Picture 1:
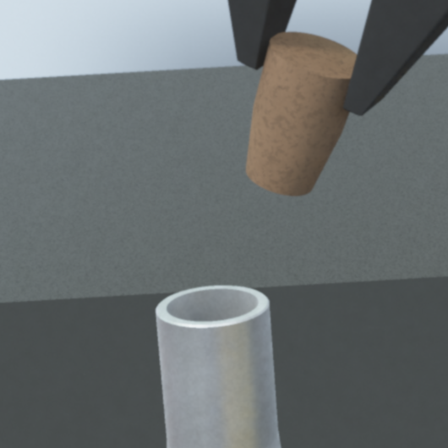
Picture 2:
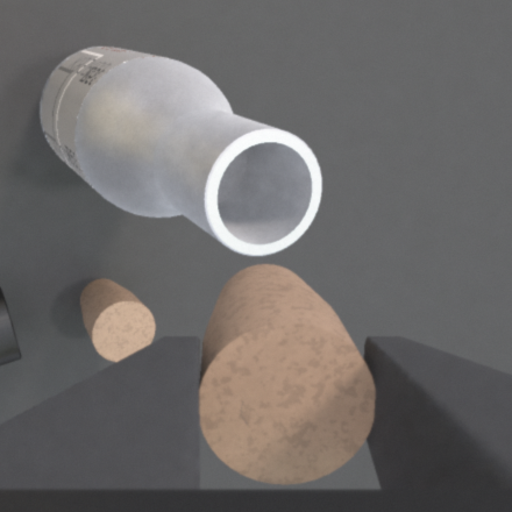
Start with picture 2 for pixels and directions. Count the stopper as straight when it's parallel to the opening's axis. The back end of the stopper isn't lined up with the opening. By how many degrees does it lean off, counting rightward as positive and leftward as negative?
-21.4°
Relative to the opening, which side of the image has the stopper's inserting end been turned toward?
Right
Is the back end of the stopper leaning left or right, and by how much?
Left, 21.4°
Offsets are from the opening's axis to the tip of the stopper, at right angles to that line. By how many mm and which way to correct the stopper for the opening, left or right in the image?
14 mm right
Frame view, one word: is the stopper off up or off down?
down
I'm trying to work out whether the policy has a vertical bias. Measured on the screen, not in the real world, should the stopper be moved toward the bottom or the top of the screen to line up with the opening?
Top
